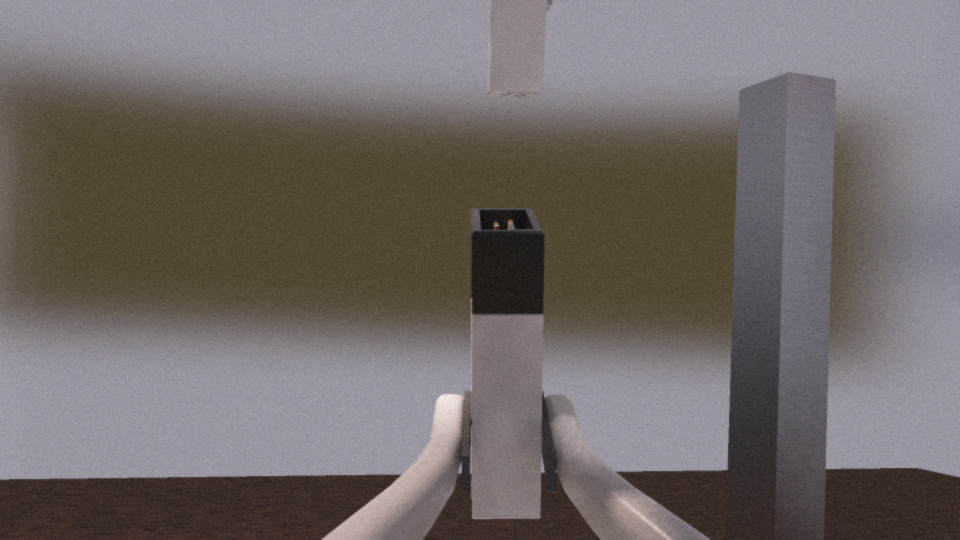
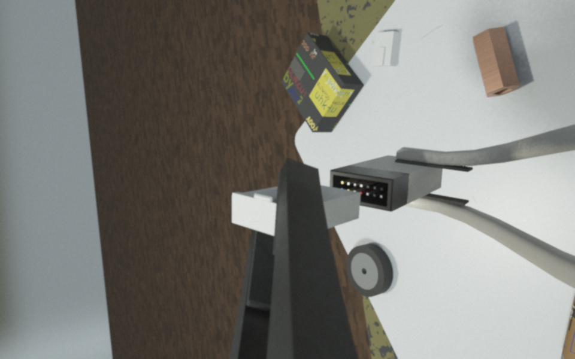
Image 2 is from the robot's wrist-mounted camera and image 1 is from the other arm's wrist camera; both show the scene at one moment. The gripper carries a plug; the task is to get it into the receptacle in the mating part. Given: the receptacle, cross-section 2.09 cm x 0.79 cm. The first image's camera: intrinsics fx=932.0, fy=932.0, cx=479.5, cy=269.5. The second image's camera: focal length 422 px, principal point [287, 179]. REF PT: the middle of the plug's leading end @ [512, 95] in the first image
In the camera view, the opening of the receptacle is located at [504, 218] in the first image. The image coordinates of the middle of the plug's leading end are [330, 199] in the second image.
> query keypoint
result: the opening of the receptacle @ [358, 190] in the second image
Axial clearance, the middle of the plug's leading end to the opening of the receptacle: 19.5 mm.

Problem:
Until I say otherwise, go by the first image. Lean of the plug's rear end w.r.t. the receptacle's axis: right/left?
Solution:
right
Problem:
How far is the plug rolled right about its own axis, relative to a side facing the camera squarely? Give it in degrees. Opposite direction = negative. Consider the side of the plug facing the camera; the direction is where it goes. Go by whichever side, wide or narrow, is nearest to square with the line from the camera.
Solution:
2.9
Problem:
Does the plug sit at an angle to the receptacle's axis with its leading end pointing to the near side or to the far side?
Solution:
near side
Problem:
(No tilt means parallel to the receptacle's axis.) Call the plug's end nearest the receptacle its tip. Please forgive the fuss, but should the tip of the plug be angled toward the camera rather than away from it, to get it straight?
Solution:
No
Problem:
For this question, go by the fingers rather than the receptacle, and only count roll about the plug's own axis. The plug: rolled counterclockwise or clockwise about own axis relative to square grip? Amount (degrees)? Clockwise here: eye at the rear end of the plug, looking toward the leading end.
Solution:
counterclockwise, 30.7°
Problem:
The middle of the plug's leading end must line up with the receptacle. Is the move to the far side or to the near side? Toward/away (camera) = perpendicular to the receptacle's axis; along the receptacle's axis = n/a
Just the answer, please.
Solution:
far side
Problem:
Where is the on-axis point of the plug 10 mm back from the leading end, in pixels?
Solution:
[515, 28]
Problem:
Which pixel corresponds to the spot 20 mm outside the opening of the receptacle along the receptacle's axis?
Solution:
[505, 91]
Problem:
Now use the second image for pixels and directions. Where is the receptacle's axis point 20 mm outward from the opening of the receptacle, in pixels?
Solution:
[325, 201]
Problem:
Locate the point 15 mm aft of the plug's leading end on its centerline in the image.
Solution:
[298, 207]
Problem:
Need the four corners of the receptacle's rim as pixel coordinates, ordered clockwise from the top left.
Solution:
[332, 174], [388, 183], [386, 207], [332, 196]
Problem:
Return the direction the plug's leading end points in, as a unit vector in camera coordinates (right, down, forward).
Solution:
[0.66, -0.11, 0.74]
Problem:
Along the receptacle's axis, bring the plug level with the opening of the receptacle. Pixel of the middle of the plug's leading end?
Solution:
[363, 187]
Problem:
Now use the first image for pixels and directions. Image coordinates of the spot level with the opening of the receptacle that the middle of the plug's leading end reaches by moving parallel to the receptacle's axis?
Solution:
[511, 220]
